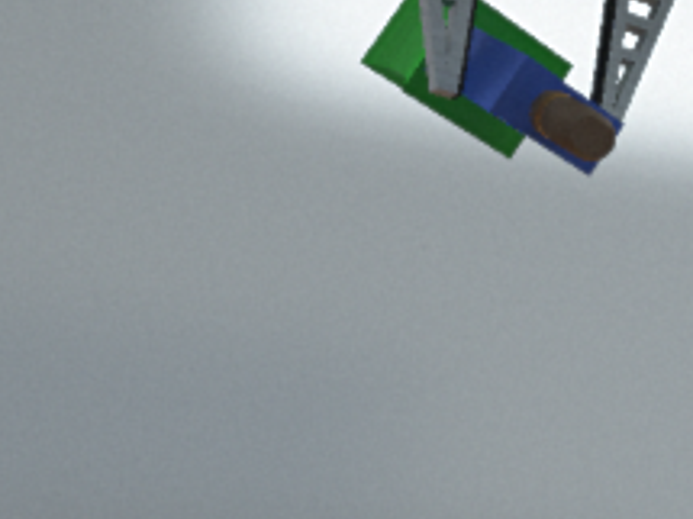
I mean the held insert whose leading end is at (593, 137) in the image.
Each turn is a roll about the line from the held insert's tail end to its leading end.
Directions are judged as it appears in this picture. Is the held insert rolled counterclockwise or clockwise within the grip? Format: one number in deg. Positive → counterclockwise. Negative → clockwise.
-18
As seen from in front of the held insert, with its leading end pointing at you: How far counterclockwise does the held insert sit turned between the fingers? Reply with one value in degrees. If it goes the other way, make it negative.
-18
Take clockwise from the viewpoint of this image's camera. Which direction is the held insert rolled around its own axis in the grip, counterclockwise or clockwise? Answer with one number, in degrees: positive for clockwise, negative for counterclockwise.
18
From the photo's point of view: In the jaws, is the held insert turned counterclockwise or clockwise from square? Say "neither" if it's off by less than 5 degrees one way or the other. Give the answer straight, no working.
clockwise
